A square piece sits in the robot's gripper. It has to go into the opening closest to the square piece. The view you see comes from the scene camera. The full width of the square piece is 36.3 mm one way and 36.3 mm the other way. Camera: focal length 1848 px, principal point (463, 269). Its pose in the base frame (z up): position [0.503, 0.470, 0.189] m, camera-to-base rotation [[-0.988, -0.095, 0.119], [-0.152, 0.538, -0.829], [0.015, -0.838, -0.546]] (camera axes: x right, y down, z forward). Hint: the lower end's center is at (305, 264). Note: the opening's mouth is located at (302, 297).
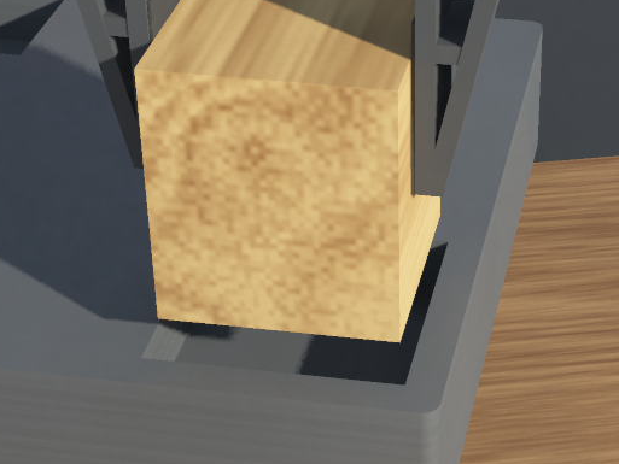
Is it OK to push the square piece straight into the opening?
Yes. It's lined up and straight, so slide it straight in.
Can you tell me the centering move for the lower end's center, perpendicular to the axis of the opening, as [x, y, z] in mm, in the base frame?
[0.7, 0.0, 0.0]
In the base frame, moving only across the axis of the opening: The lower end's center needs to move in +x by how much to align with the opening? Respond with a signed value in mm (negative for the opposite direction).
0.7
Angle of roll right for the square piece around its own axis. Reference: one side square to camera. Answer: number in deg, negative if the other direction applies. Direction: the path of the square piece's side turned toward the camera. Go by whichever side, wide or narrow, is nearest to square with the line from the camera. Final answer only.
-14.1
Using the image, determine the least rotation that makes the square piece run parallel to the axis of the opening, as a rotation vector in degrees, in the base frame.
[0, 0, 0]
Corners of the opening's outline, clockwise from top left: (211, 219), (448, 242), (405, 385), (140, 357)
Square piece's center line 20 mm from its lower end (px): (300, 151)
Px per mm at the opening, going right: 6.4
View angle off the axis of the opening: 56.1 deg
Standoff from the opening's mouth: 6.2 mm
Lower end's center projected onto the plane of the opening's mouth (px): (306, 297)
